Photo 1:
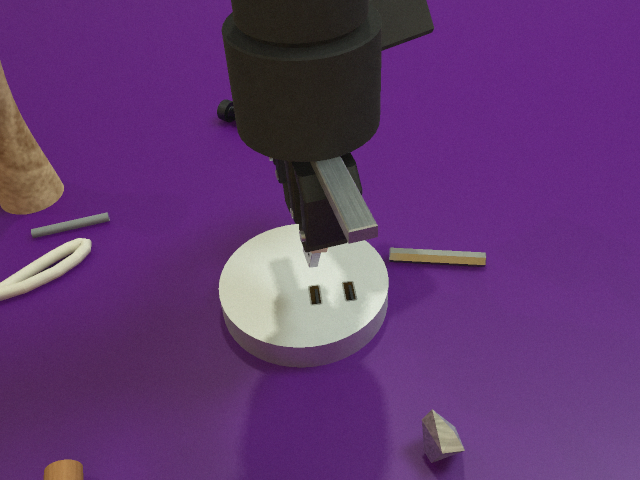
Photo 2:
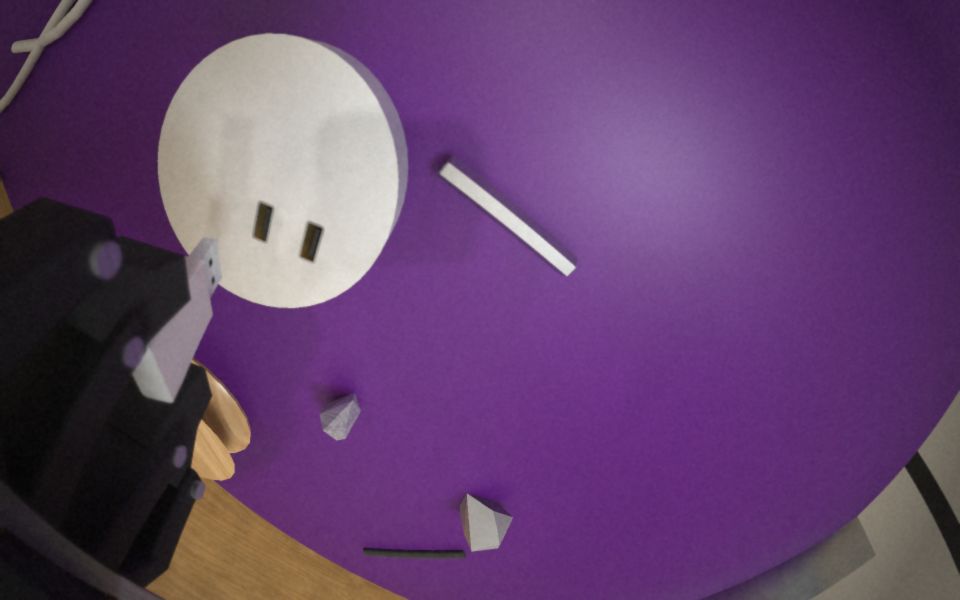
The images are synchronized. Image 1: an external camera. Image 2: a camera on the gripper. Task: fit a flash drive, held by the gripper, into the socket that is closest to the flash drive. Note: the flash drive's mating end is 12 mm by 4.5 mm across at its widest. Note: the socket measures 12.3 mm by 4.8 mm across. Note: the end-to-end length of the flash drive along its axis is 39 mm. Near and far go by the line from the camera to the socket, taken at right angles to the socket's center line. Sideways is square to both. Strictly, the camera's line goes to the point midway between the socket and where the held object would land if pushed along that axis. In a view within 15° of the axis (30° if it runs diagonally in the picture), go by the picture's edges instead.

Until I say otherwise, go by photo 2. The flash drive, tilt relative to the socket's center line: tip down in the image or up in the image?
up

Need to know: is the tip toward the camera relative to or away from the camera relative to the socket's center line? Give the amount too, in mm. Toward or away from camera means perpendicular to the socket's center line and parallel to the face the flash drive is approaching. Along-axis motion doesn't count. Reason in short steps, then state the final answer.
Photo 2: tip at (212, 257), socket at (262, 222)
Photo 1: tip at (310, 258), socket at (315, 294)
Let g be the gap along the axis, d the offset away from photo 2's camera, and s the offset downward in photo 2
s ≈ -1.2 mm
In photo 2 it looks 16.2 mm out along the axis: 0.61 g + 0.8 d + 0.01 s = 16.2
In photo 1 it looks 17.5 mm out along the axis: 0.67 g - 0.62 d - 0.41 s = 17.5
Solving: g = 25.9 mm, d = 0.5 mm
Answer: 0.5 mm away

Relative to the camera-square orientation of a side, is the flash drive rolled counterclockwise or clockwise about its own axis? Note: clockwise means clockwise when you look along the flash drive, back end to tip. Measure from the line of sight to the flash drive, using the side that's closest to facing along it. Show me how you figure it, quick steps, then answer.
Across its tip, its midline runs from (205, 256) to (220, 258)
Square to the camera, that would run from (206, 252) to (219, 262)
So it's rolled about 36° counterclockwise
Answer: counterclockwise

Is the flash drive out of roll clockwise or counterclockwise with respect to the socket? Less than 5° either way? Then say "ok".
counterclockwise

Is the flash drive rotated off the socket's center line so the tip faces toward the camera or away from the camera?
away

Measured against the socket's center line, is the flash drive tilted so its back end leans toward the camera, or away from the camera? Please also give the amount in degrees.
5° toward

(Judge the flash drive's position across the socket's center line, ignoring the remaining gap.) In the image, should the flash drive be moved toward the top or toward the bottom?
Bottom

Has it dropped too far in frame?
No

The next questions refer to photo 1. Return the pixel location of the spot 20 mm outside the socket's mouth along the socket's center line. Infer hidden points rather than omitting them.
(313, 267)

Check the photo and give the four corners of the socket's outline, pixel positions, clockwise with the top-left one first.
(309, 286), (318, 285), (321, 303), (311, 304)

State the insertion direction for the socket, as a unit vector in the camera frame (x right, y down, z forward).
[0.04, 0.73, 0.68]

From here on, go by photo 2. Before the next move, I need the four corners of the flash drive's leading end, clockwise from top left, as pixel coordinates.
(203, 236), (218, 238), (222, 277), (207, 275)

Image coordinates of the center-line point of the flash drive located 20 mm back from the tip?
(180, 308)

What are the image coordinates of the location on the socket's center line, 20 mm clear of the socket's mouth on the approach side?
(228, 250)

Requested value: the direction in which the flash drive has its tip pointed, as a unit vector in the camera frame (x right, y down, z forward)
[-0.17, -0.63, 0.76]

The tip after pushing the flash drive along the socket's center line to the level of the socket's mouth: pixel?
(259, 220)

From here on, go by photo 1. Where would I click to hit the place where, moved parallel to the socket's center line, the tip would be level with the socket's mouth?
(312, 294)

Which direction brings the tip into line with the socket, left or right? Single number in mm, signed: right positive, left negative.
1.4

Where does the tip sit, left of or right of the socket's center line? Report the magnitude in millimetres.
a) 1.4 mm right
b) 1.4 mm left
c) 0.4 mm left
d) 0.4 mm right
b
